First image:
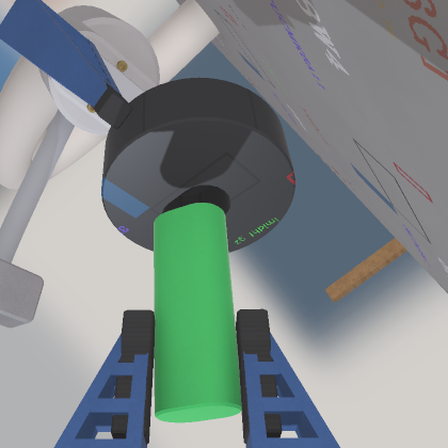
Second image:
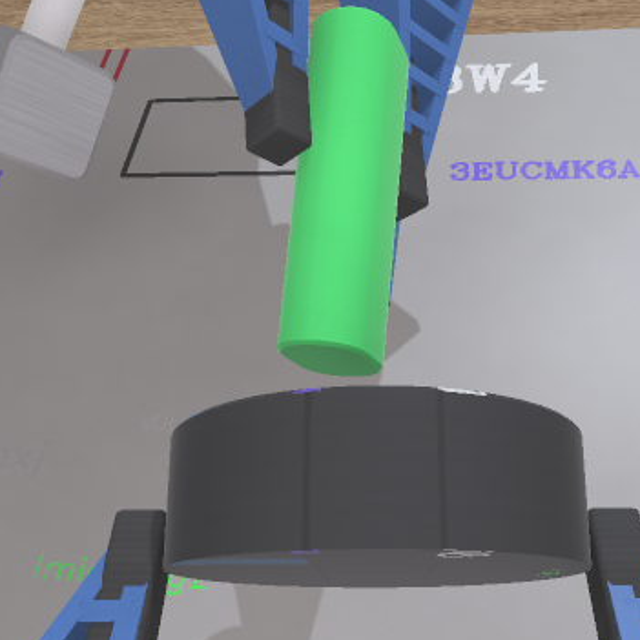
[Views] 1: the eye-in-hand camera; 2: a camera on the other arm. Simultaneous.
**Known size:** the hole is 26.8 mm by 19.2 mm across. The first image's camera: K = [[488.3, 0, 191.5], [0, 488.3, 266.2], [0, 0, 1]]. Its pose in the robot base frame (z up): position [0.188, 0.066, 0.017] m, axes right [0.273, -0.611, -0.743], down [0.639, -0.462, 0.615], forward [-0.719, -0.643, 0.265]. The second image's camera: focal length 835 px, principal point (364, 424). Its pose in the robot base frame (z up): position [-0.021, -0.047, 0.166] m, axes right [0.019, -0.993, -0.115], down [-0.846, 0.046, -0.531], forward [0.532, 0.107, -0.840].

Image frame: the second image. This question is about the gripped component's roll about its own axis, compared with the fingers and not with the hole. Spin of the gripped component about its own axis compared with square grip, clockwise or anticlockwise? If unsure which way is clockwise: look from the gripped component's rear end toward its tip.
anticlockwise
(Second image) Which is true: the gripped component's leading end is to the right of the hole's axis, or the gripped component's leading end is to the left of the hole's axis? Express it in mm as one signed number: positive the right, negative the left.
-11
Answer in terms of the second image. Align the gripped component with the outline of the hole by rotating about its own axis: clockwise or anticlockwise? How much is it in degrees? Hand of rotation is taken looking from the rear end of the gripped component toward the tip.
18° anticlockwise
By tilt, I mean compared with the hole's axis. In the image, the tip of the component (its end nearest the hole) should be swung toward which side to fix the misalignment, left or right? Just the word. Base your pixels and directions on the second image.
right
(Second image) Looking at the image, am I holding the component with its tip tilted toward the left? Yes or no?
Yes
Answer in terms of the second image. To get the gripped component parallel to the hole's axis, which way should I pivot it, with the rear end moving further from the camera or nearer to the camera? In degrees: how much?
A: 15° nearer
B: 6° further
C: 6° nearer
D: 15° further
B
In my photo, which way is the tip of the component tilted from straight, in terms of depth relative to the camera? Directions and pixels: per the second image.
Away from the camera
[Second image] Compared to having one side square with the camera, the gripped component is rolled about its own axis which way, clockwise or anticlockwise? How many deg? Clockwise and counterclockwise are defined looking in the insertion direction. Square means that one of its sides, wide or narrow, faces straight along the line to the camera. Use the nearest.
23° clockwise
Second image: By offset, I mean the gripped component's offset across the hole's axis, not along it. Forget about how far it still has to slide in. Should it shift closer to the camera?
Yes
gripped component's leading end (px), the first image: (189, 219)
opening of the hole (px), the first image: (195, 210)
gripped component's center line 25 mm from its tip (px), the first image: (192, 289)
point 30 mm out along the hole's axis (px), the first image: (201, 278)
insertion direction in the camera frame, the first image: [-0.05, -0.80, 0.60]
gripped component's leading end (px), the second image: (330, 361)
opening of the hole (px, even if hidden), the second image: (395, 438)
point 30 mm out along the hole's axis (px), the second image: (393, 269)
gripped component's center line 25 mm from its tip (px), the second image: (343, 227)
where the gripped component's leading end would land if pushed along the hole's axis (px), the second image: (330, 447)
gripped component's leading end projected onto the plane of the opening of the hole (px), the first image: (186, 185)
